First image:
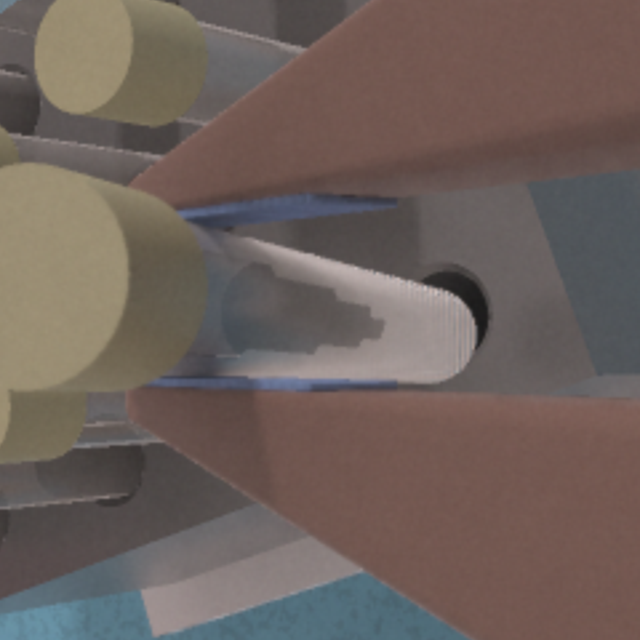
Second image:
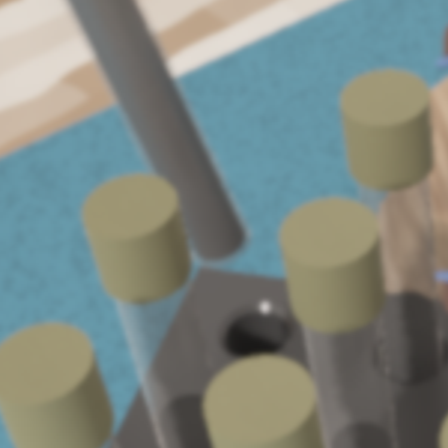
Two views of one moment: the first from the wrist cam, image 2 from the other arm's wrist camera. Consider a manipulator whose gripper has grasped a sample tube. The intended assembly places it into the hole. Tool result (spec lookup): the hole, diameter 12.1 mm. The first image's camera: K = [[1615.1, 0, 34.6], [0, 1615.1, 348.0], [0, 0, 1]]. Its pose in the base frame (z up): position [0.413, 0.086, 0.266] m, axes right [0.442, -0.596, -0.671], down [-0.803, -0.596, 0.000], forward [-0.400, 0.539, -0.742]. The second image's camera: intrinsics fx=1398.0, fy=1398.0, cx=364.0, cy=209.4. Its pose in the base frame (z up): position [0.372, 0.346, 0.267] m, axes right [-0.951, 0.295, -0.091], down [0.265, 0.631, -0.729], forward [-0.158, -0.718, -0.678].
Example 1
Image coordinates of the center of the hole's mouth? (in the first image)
(441, 317)
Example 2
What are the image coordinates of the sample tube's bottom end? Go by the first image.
(429, 335)
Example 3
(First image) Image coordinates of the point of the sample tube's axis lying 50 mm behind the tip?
(303, 317)
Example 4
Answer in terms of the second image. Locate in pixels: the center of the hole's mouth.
(255, 331)
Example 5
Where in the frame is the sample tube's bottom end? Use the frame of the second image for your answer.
(223, 249)
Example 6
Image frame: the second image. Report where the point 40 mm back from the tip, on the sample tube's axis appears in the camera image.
(133, 64)
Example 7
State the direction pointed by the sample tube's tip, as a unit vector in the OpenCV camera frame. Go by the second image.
[0.32, 0.78, 0.54]
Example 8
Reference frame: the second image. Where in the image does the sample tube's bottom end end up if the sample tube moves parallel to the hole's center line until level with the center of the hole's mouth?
(236, 308)
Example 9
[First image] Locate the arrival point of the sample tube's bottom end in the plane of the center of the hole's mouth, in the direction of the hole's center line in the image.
(490, 336)
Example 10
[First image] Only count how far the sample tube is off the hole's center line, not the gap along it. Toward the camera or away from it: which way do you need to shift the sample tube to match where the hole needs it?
Away
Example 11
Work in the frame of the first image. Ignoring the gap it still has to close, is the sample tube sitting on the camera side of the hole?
Yes
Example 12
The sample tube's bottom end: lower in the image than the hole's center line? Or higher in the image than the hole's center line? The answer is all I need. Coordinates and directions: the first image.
lower
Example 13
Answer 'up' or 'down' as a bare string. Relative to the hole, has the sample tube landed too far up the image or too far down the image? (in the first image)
down
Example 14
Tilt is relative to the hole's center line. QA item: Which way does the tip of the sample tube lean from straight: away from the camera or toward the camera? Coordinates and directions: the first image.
The tip leans 16° away from the camera.
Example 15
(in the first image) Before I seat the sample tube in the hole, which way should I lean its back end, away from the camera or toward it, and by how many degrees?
Away from the camera, by 16 degrees.
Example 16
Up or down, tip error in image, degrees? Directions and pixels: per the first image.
Down 2°
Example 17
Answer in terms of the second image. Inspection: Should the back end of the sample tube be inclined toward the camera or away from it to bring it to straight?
The back end should be inclined 11° toward the camera.
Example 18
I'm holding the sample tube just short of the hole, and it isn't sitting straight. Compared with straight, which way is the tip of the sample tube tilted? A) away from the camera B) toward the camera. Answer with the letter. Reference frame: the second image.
B
